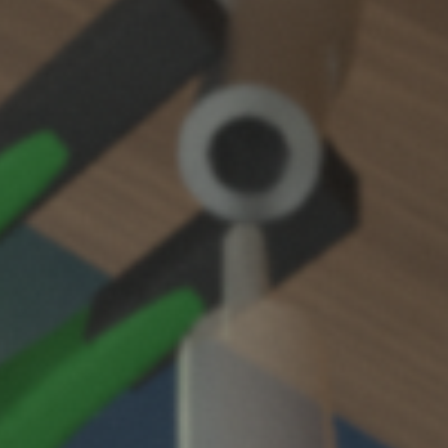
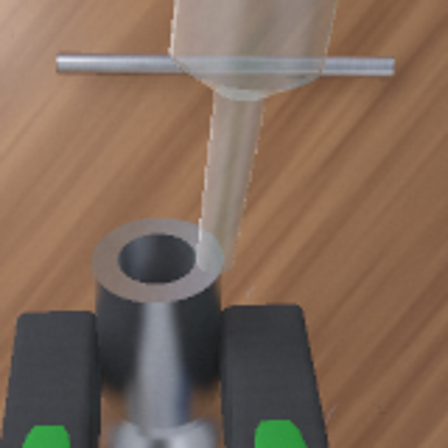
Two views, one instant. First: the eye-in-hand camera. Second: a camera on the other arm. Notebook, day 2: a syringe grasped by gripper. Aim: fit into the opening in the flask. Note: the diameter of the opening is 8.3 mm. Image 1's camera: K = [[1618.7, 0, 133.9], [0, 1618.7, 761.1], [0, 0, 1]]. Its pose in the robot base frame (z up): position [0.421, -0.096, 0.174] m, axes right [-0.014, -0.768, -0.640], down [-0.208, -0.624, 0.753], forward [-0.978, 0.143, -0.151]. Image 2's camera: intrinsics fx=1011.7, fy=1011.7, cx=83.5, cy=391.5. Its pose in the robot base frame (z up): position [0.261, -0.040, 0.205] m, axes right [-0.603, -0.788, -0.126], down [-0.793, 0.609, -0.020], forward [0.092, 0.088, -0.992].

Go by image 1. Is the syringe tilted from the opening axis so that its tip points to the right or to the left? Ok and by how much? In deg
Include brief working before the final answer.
Tip at (245, 240)
30 mm back along its center line: (255, 419)
If it were straight, that would be at (206, 410)
The difference has a component of 50.0 px to the right
At about 11.36 px/mm, that's 50.0 / 11.36 = 4.4 mm
Its rear end leans asin(4.4 / 30) = 8° that way, so its tip points to the left
Final answer: left, 8°
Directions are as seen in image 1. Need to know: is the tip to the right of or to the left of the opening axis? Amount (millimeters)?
right, 1.7 mm
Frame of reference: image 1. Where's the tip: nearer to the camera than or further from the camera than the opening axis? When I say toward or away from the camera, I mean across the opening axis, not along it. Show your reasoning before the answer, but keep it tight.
Image 1: tip at (245, 240), opening at (248, 156)
Image 2: tip at (214, 263), opening at (156, 258)
Let g be the gap along the axis, d the offset away from image 1's camera, and s the offset to the right in image 1
s ≈ 1.7 mm
In image 1 it looks 7.7 mm out along the axis: 0.45 g + 0.89 d - 0.01 s = 7.7
In image 2 it looks -0.7 mm out along the axis: 0.77 g - 0.5 d + 0.4 s = -0.7
Solving: g = 2.9 mm, d = 7.2 mm
Final answer: further
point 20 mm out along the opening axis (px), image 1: (222, 259)
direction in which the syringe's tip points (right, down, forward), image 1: [0.02, -0.74, 0.67]
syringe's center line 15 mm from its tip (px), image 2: (235, 126)
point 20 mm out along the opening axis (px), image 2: (152, 89)
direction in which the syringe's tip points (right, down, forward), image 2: [-0.04, 0.74, 0.67]
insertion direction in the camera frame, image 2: [0.07, 0.68, 0.73]
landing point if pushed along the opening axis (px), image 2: (213, 285)
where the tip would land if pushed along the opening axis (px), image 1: (248, 225)
